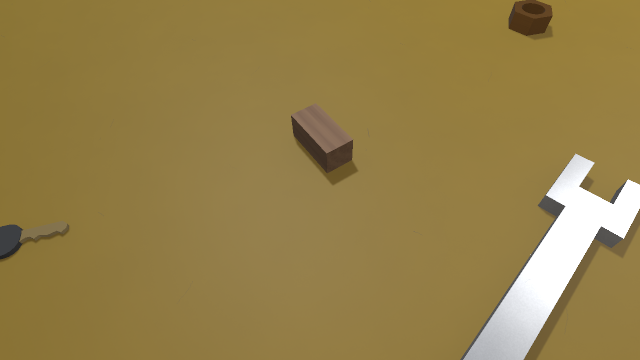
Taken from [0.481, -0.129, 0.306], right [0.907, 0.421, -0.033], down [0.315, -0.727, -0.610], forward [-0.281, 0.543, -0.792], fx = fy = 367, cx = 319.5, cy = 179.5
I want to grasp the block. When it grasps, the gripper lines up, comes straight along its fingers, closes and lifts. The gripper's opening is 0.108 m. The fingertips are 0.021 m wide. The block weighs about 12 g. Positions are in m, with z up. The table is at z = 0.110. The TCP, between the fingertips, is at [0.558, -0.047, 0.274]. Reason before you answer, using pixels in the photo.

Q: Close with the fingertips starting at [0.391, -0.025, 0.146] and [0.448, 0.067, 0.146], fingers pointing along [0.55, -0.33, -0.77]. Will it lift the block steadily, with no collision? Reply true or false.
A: Open fingertips: [263, 169] and [406, 96]
Their height above the table: 0.036 m
Way in: clear.
Between the pads: nothing. They close 0.011 m short of it.
Answer: false
